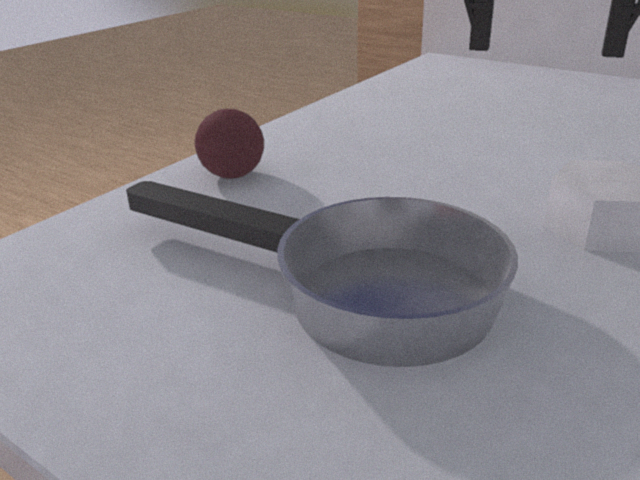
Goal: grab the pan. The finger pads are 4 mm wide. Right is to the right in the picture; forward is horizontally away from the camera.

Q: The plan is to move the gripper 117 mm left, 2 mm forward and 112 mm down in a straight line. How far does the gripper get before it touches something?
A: All the way
